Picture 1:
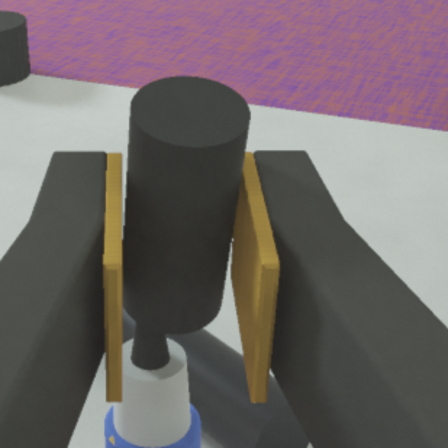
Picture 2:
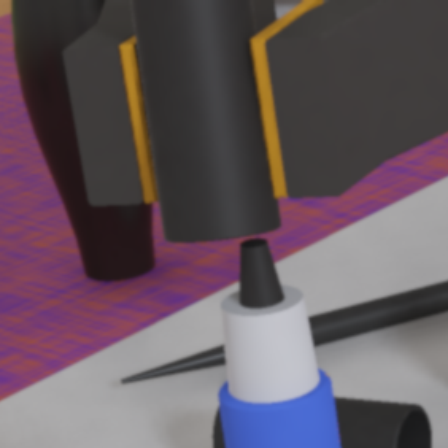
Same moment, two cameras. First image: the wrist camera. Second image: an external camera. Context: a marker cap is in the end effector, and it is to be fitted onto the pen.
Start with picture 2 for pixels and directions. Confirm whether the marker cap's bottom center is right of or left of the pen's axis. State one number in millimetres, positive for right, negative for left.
-4
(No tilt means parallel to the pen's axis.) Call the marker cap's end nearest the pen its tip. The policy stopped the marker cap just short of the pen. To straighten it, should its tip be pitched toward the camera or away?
Its tip should be pitched away from the camera.
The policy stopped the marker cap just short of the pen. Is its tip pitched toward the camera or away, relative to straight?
Its tip is pitched toward the camera.
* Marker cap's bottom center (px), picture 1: (171, 295)
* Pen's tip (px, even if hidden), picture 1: (149, 313)
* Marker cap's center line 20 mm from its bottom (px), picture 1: (180, 207)
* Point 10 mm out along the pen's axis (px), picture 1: (147, 262)
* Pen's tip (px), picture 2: (253, 242)
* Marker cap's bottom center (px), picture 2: (223, 234)
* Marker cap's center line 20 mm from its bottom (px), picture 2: (204, 97)
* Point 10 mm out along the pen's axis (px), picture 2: (244, 178)
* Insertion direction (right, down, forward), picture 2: [0.06, 0.90, 0.44]
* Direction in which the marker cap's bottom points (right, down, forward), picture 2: [0.10, 0.97, 0.21]
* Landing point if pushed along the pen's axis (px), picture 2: (225, 247)
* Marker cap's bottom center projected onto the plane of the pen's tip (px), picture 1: (171, 306)
